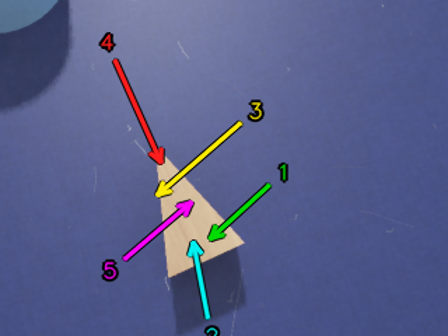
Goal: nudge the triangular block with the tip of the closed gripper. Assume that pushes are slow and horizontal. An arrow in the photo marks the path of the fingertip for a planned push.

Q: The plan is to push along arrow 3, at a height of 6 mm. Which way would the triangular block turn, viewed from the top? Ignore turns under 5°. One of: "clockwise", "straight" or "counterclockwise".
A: counterclockwise
